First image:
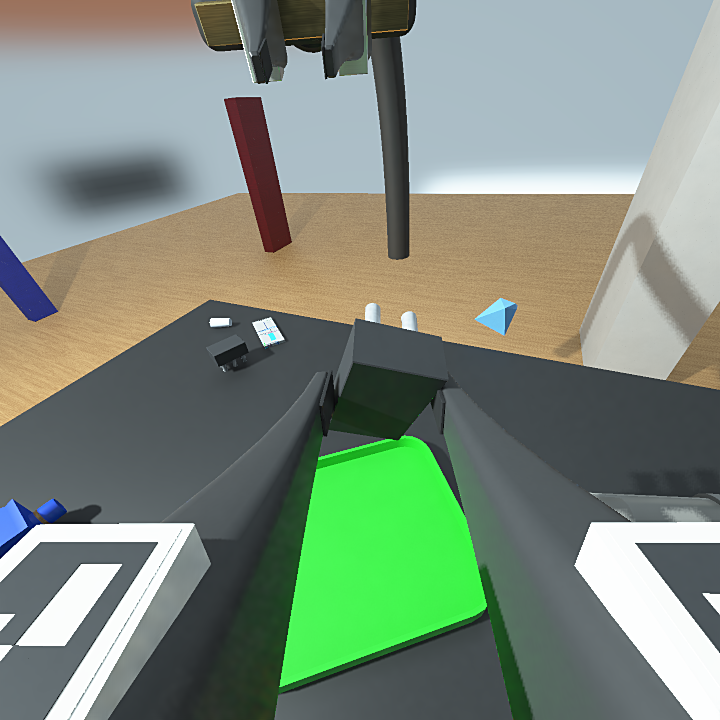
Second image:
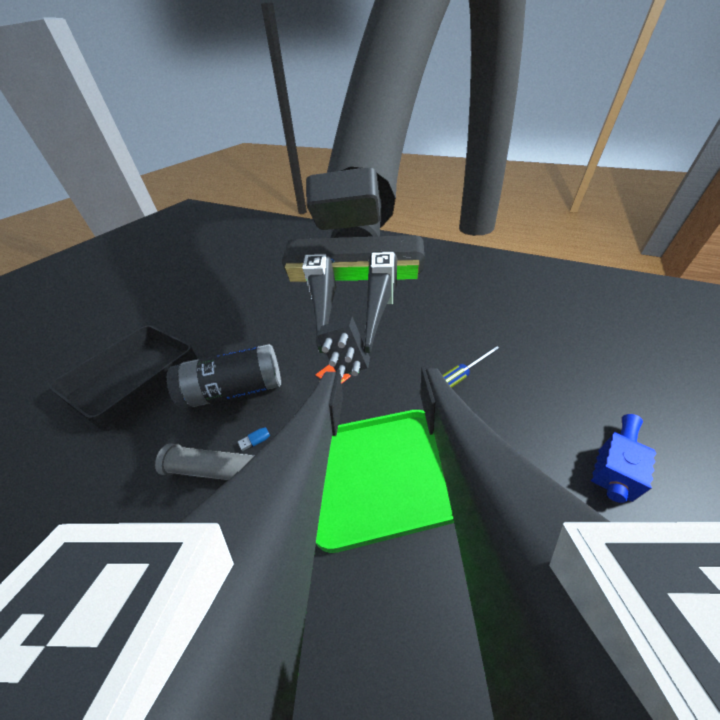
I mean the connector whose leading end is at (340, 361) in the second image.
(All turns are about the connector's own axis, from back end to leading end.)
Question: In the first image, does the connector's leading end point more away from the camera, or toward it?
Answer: Away
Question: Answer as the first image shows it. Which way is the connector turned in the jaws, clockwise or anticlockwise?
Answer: Clockwise
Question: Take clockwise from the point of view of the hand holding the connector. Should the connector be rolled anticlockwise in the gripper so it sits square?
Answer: Yes
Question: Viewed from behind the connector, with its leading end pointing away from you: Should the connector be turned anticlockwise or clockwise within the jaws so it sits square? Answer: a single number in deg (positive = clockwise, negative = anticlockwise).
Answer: -18
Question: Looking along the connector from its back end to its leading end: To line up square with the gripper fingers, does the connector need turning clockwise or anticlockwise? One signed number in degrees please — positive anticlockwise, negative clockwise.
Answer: 18
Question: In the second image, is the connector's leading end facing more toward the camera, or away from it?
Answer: Toward
